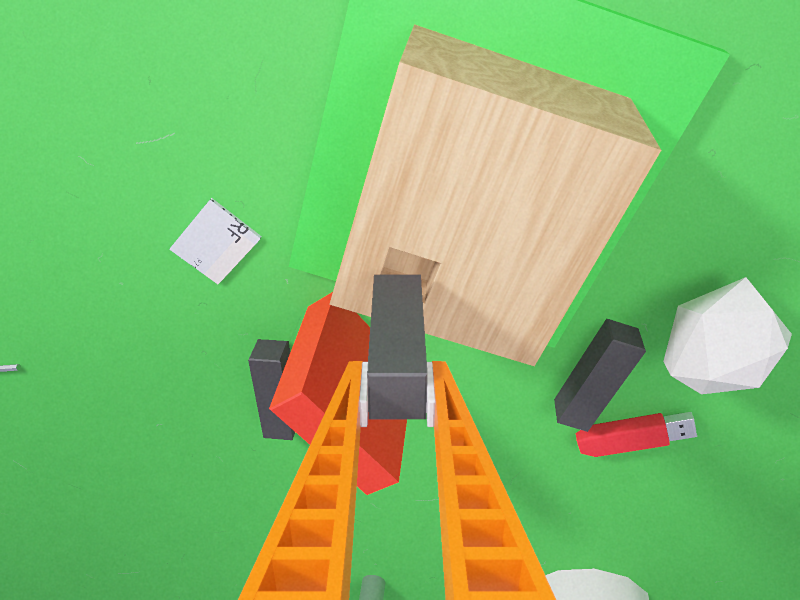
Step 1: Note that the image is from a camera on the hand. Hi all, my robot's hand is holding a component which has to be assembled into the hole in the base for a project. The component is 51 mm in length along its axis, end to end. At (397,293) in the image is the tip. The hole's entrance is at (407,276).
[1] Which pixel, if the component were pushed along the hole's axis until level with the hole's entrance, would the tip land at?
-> (398,285)

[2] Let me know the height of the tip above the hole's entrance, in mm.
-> 5 mm

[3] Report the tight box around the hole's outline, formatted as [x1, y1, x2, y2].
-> [376, 247, 440, 303]

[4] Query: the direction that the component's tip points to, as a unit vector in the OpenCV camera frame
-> [0.00, -0.50, 0.87]

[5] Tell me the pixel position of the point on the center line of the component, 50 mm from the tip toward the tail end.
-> (397,397)

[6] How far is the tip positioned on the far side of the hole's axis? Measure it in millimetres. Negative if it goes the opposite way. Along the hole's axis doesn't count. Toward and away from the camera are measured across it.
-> 4

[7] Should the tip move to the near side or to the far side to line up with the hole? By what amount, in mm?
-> near side, 4 mm

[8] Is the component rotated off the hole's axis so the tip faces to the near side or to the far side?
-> far side

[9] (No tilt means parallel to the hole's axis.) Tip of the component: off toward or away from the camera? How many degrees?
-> Away, 6°

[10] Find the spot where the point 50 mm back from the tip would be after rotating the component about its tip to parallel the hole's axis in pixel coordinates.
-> (374,410)

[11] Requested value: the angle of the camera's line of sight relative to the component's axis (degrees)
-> 30°

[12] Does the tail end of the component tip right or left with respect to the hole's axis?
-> right

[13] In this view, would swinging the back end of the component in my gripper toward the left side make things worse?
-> No

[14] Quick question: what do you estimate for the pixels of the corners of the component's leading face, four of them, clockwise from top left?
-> (375,275), (418,275), (418,311), (376,311)

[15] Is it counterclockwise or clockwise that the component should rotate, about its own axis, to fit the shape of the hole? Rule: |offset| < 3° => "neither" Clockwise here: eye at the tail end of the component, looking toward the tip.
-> clockwise

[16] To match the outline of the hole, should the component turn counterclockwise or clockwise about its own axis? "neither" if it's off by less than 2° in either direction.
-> clockwise

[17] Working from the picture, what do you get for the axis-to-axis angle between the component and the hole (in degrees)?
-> 8°
